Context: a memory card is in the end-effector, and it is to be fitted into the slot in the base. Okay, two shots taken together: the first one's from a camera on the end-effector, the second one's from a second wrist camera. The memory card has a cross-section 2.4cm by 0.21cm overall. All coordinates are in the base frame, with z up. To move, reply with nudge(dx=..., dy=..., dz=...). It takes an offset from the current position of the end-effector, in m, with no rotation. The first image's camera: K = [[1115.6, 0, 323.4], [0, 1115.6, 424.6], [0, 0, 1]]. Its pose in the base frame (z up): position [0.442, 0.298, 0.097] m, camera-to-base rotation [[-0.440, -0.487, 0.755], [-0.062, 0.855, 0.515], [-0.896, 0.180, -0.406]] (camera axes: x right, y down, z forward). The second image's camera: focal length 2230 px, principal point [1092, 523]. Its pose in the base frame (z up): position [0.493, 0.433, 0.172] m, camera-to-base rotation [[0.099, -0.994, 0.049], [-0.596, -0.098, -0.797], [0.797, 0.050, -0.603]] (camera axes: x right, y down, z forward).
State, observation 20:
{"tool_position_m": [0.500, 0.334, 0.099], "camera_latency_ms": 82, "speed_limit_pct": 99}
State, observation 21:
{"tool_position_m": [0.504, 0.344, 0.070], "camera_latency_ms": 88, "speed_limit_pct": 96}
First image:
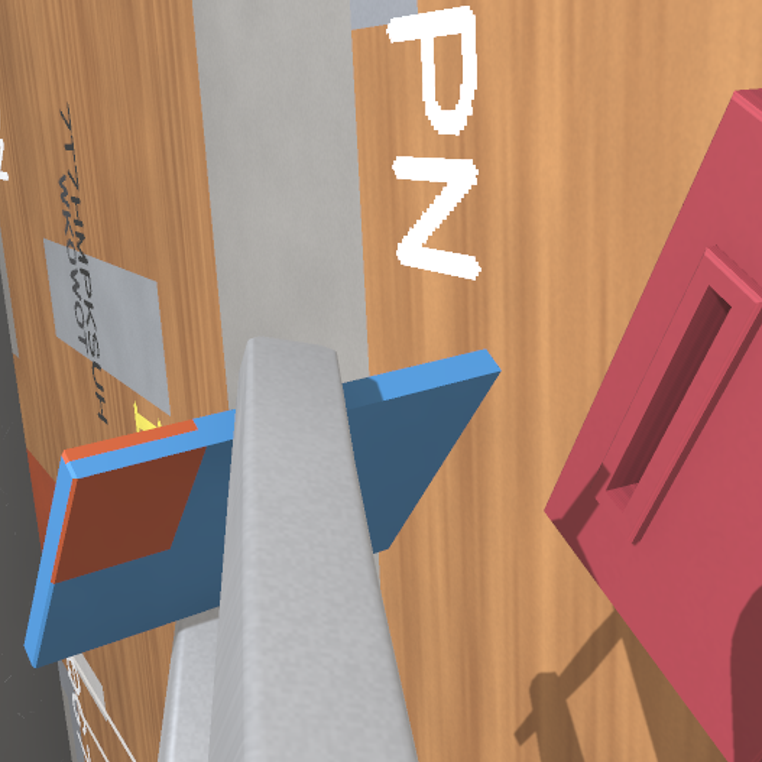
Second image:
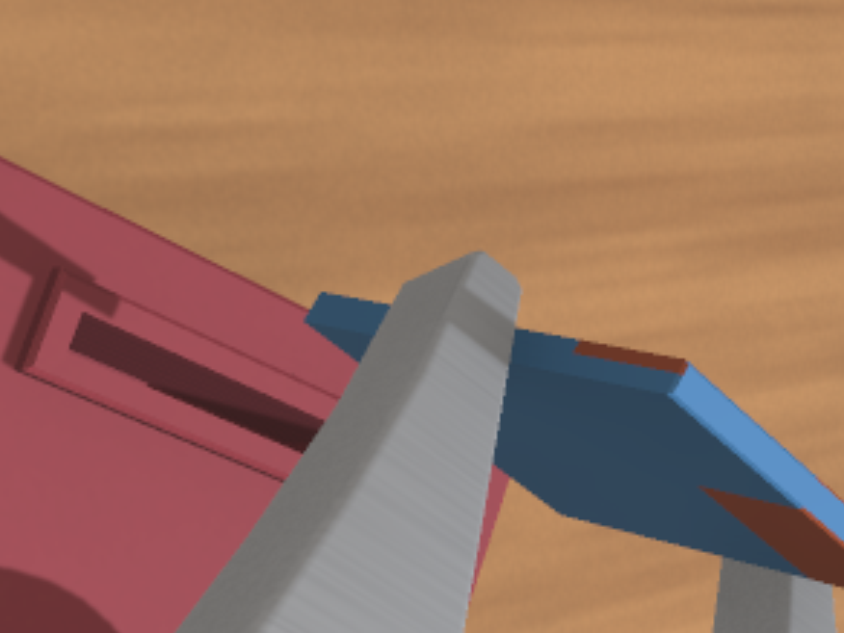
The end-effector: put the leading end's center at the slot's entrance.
nudge(dx=0.000, dy=0.000, dz=-0.023)

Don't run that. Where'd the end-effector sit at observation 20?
[0.500, 0.334, 0.099]
